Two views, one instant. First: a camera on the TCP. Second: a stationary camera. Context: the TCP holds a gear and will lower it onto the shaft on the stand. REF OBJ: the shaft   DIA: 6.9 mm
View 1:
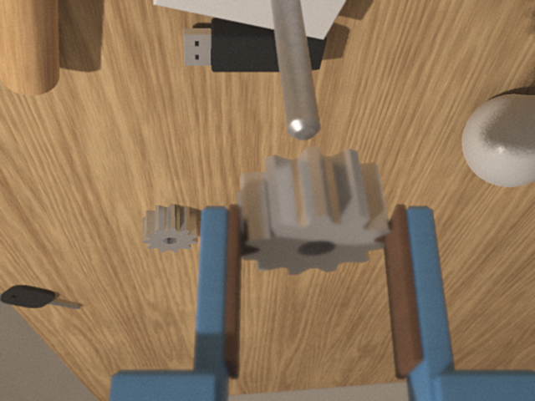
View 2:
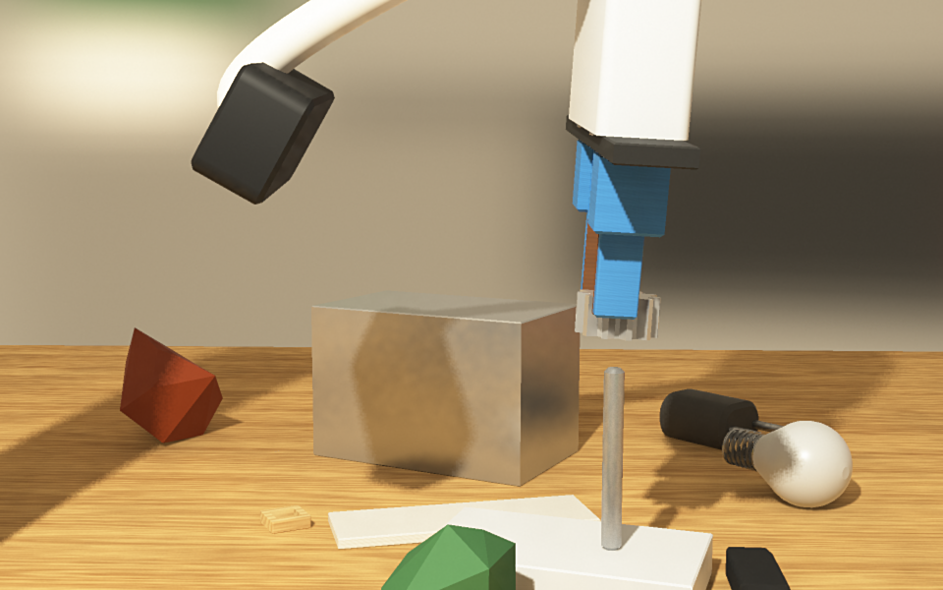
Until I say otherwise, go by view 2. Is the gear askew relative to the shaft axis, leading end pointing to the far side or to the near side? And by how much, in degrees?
Near side, 0.5°
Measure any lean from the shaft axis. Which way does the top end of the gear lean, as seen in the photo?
Right
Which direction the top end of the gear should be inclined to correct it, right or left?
It should be inclined to the left.
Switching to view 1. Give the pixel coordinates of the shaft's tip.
[304, 134]
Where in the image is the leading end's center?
[307, 184]
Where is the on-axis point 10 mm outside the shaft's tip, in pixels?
[310, 176]
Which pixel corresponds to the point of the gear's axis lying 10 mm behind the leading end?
[314, 231]
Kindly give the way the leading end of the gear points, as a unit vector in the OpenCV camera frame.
[-0.09, -0.89, 0.45]
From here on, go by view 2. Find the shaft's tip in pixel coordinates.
[614, 367]
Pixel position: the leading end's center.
[616, 333]
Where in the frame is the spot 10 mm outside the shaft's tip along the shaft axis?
[614, 338]
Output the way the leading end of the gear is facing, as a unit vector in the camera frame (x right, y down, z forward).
[-0.06, 0.99, 0.13]
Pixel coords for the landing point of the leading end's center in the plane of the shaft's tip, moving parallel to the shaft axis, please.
[615, 368]
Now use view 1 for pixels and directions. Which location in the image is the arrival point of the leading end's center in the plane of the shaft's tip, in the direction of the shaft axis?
[301, 135]
